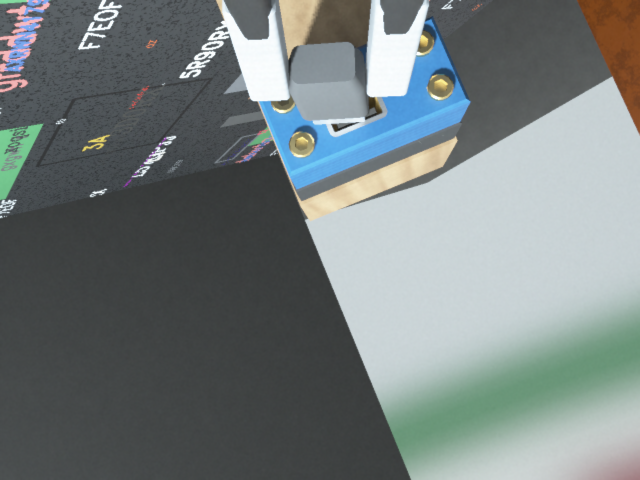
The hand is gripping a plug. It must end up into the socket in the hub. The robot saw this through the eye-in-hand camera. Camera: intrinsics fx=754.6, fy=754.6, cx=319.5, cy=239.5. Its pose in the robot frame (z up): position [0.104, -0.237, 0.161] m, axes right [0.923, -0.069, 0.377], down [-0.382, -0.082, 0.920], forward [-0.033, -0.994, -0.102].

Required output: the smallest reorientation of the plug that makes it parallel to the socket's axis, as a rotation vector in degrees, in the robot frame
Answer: [2, 0, -2]

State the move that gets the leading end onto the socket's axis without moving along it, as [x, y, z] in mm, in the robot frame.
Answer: [3.5, 0.0, 1.2]

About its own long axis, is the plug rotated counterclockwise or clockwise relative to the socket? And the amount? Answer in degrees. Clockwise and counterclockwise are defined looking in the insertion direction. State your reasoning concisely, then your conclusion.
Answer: Across its leading end, its midline runs from (313, 115) to (364, 112)
Matched to the socket, that would run from (315, 124) to (362, 103)
So it's rolled about 20° clockwise
Final answer: clockwise, 20°

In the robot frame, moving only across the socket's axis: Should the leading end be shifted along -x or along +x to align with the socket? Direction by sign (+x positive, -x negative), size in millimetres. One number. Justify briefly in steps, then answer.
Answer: Move right ≈ 3.7 mm, along [0.93, -0.01, 0.38]
Move toward the bottom of the picture ≈ -0.2 mm, along [-0.38, 0.00, 0.93]
x: 3.7 × 0.93 + -0.2 × -0.38 = 3.5 mm
Final answer: 3.5

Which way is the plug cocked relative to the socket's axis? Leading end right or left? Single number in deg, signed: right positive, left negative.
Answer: 3

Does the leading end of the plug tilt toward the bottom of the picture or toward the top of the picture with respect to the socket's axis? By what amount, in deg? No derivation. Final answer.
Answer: down, 1°

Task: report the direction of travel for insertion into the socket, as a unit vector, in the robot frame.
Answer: [-0.01, -1.00, 0.00]

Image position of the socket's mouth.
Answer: (355, 113)

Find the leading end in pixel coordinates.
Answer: (339, 114)

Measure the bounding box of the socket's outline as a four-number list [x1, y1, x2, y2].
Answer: [326, 94, 383, 132]

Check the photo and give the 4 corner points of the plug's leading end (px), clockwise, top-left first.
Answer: (313, 106), (364, 103), (365, 121), (314, 125)

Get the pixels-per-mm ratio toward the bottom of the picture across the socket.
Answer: 4.2

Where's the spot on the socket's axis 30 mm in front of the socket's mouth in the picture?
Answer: (353, 74)

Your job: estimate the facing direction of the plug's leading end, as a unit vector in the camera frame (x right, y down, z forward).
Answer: [0.11, 0.11, 0.99]

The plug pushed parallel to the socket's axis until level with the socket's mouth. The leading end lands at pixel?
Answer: (339, 114)
